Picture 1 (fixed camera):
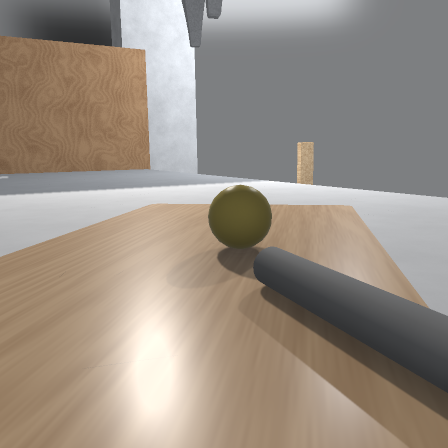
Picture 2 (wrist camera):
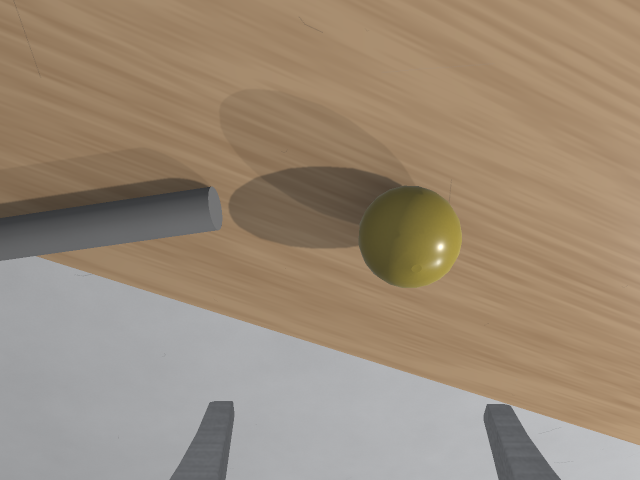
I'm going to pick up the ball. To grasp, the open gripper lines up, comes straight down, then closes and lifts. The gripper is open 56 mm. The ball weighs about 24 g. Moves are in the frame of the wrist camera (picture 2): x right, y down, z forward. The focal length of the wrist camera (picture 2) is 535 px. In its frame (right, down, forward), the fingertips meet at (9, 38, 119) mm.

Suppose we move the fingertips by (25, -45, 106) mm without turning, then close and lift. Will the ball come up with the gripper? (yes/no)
yes

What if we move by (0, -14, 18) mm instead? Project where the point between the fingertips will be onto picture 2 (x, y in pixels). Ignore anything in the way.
(354, 331)

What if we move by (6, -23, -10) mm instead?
(392, 310)
